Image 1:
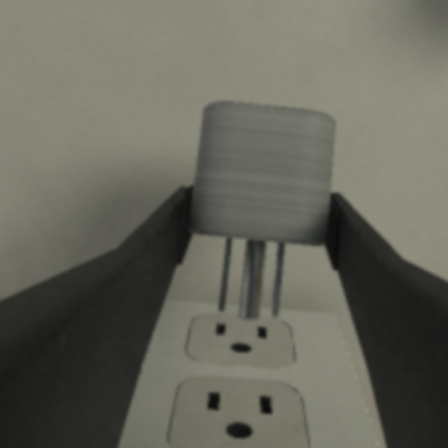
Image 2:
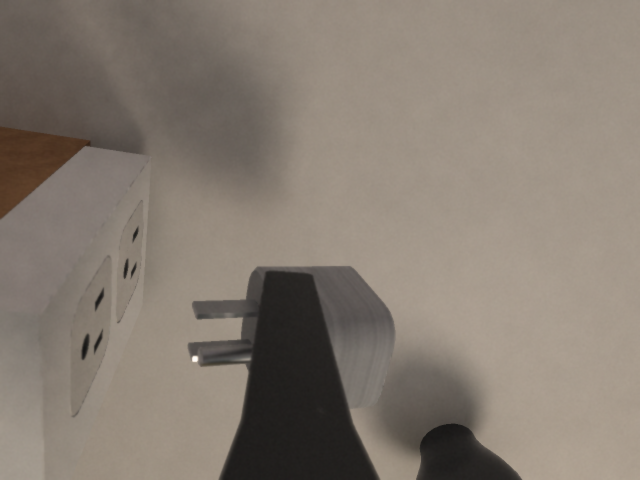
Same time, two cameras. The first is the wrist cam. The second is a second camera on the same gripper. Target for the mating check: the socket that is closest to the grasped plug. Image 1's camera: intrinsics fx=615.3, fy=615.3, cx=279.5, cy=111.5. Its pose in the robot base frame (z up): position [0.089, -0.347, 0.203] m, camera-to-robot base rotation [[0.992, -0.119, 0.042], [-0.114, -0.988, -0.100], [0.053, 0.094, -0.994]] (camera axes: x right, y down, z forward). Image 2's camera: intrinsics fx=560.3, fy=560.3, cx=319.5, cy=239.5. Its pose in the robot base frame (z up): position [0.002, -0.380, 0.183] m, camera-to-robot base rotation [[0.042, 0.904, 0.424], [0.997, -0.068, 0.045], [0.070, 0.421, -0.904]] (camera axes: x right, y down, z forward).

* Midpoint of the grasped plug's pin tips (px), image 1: (248, 315)
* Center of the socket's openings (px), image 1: (239, 415)
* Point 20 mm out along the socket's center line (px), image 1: (248, 333)
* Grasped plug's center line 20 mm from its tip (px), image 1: (257, 227)
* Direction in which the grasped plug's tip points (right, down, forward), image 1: [-0.10, 0.97, -0.21]
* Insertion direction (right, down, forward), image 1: [-0.11, 0.99, 0.09]
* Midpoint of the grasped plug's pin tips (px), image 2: (194, 343)
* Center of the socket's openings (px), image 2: (92, 332)
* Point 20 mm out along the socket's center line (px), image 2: (176, 341)
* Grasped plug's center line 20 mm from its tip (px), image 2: (271, 338)
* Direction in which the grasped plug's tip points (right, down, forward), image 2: [-0.92, -0.01, -0.40]
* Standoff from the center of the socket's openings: 24.5 mm
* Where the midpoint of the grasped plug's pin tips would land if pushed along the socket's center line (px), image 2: (92, 331)
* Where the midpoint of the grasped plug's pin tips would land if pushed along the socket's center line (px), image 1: (237, 416)

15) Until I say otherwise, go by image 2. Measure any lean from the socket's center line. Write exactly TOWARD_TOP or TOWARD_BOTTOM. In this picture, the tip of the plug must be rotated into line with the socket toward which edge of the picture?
TOWARD_TOP

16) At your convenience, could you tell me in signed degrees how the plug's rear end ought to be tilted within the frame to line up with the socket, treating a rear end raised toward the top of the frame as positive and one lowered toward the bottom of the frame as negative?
-9°

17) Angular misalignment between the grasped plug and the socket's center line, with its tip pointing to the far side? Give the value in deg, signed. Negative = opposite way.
-14

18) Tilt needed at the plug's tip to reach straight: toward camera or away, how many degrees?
Away, 14°
